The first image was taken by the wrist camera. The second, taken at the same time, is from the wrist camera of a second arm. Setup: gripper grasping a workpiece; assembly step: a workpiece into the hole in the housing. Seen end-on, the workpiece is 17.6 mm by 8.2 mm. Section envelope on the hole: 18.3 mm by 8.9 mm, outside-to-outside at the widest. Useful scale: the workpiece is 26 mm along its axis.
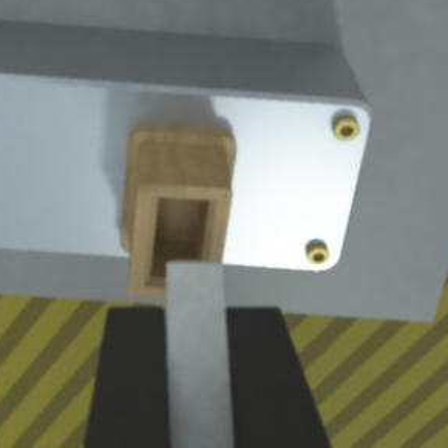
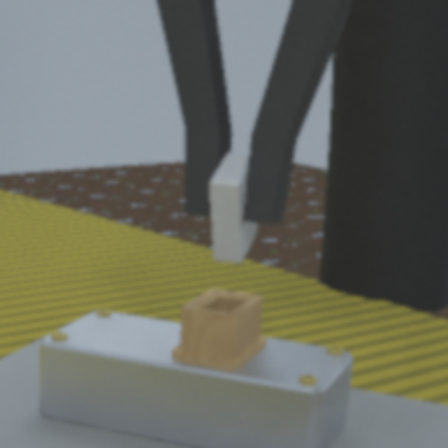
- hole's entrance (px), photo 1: (179, 244)
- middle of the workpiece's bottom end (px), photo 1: (191, 283)
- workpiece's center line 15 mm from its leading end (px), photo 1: (195, 385)
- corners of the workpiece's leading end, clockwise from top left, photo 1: (173, 259), (214, 260), (208, 304), (170, 304)
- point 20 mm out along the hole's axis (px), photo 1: (184, 337)
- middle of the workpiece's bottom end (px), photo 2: (236, 248)
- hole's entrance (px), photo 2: (223, 301)
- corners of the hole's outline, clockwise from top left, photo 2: (197, 306), (219, 292), (248, 297), (227, 311)
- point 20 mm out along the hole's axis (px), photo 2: (227, 232)
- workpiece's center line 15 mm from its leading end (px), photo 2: (233, 202)
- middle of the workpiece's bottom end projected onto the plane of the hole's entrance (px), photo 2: (232, 297)
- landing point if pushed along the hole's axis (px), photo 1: (187, 219)

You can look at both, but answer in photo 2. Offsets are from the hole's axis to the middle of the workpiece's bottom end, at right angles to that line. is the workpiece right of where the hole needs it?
yes

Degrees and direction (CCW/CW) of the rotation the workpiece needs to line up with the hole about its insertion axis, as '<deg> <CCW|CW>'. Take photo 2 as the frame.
4.5 CW

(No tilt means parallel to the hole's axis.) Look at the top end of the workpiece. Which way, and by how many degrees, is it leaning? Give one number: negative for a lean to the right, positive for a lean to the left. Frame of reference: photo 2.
+5.3°

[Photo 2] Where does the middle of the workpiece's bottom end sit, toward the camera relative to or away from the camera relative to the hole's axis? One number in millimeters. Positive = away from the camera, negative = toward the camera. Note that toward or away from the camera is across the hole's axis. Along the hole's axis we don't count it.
5.2

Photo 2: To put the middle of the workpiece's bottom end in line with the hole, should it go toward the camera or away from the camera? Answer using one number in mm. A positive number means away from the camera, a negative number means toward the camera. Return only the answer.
-5.2

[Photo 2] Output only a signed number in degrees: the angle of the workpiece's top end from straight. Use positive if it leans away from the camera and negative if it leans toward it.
-19.9

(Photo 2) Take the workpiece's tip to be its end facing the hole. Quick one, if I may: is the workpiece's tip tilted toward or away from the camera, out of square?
Away

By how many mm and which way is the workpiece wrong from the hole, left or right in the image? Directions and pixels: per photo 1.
1.7 mm right

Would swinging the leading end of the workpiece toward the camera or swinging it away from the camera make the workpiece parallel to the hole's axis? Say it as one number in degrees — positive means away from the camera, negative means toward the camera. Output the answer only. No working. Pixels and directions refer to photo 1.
20.5

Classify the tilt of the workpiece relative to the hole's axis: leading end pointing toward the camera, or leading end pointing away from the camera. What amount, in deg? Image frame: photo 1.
toward, 20.5°
